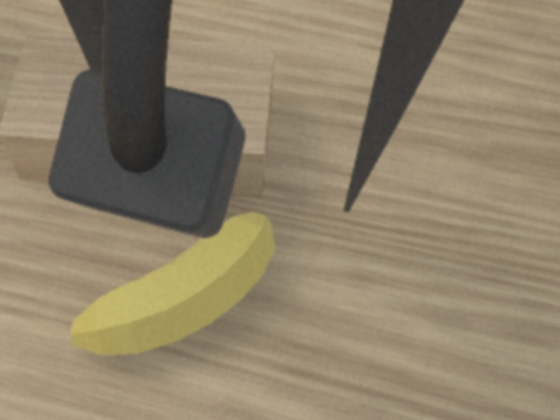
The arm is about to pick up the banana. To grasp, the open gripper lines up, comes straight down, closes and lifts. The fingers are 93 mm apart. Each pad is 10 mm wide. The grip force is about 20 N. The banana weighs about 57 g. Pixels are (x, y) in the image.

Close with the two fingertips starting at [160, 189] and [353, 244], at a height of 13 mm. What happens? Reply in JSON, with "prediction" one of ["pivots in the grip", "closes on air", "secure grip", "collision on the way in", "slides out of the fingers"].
{"prediction": "slides out of the fingers"}
